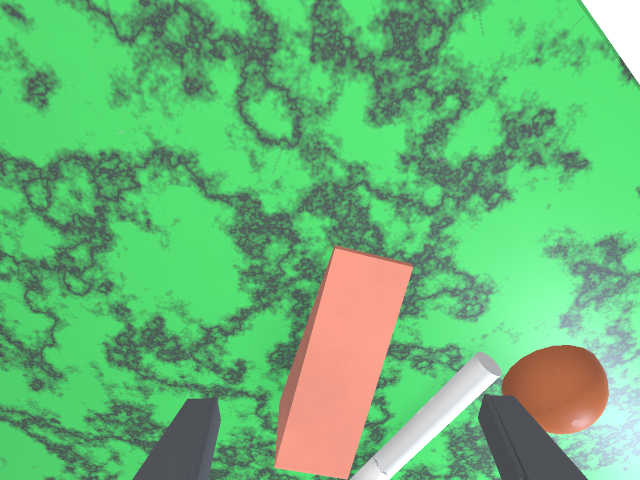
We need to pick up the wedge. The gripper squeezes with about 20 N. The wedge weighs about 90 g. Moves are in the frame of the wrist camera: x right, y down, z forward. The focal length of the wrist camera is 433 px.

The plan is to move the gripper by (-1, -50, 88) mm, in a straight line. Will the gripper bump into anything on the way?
Yes.

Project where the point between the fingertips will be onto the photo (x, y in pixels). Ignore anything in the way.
(334, 232)

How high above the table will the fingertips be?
-7 mm
